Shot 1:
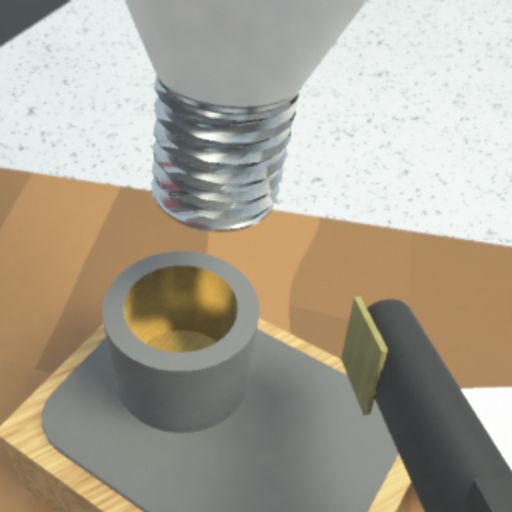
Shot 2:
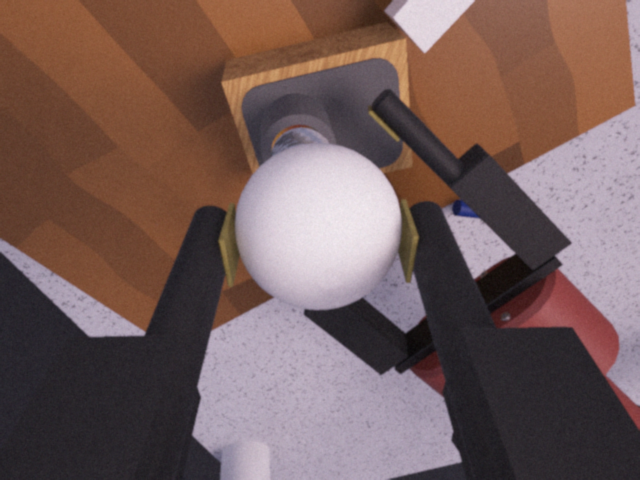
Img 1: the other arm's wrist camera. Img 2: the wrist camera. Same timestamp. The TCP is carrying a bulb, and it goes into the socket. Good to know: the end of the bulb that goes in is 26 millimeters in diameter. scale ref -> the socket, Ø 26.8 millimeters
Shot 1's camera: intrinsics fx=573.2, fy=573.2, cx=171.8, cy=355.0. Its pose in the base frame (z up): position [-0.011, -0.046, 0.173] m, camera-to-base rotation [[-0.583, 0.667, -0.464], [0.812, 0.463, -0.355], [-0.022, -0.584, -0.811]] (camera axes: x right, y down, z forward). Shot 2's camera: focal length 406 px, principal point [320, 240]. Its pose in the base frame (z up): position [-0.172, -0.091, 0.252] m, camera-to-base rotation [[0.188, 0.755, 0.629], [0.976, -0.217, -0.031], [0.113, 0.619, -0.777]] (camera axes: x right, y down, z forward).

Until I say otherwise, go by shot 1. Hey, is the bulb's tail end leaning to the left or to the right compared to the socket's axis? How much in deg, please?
Right, 4°

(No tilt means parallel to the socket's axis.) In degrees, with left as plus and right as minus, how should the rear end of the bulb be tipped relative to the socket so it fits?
+4°

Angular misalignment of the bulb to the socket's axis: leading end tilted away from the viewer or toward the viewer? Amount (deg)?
Toward, 2°

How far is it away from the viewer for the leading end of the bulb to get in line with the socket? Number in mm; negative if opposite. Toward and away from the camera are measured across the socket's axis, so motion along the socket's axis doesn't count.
-8

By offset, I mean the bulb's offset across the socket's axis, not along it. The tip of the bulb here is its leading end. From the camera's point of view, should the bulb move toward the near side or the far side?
Toward the near side.

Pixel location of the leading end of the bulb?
[213, 194]

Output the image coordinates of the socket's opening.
[180, 306]

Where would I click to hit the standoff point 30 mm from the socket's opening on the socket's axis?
[179, 203]

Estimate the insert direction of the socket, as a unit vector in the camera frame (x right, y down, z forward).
[0.02, 0.58, 0.81]

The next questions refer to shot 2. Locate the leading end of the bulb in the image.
[301, 155]

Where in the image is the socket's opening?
[299, 151]

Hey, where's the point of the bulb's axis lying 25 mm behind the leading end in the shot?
[307, 181]

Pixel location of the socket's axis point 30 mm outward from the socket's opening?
[304, 182]

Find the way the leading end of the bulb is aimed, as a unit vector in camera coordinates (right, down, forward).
[-0.13, -0.56, 0.82]

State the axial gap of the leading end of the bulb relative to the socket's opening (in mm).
26 mm

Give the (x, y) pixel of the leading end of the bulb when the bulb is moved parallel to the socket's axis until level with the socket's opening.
[296, 130]

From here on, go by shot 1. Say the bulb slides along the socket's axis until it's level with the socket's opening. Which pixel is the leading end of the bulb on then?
[209, 281]
